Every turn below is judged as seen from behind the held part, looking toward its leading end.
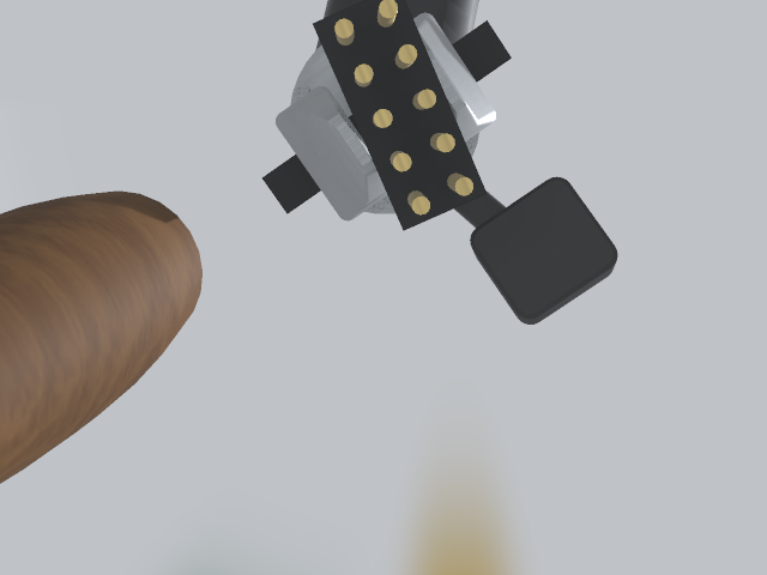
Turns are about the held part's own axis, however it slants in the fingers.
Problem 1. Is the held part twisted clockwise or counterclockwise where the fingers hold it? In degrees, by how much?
Counterclockwise, 11°

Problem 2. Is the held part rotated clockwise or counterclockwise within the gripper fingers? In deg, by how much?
Counterclockwise, 11°
